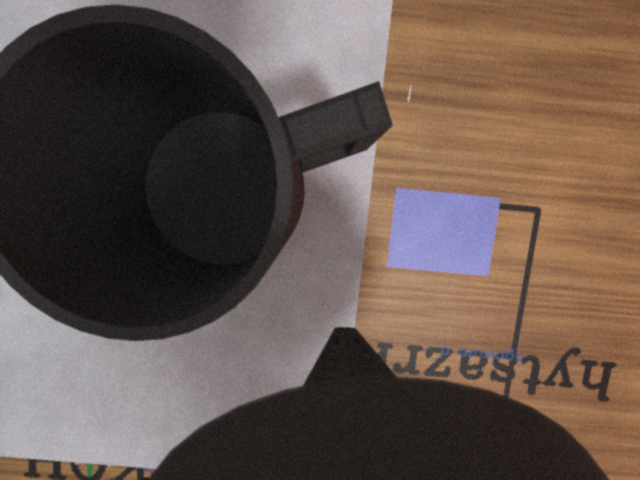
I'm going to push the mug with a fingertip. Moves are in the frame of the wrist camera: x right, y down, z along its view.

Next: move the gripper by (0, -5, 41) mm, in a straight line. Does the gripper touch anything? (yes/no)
no

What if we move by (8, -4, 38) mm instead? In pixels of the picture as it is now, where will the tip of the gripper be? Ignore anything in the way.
(355, 304)

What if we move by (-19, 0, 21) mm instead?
(295, 322)

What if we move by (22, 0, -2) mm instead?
(409, 338)

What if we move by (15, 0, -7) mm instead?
(393, 343)
